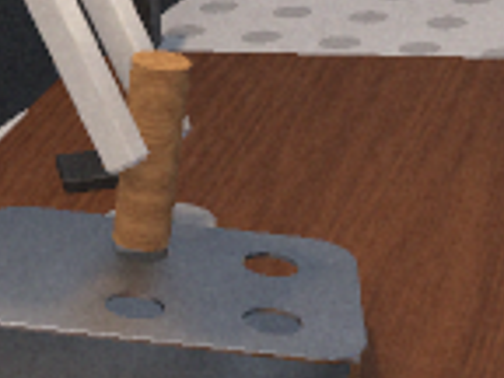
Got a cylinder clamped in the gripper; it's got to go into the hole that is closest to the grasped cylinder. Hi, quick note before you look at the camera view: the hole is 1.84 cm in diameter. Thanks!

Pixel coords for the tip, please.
(141, 239)
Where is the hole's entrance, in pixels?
(140, 249)
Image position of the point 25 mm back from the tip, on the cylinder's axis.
(149, 165)
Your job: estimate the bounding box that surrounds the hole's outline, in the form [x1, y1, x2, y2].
[112, 237, 169, 261]
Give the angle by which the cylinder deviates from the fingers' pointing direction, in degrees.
36
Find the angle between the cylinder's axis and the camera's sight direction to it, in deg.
66
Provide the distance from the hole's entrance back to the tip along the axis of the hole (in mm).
4.4
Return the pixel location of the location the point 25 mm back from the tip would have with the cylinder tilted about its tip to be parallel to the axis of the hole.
(149, 165)
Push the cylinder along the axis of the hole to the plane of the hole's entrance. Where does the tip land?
(139, 252)
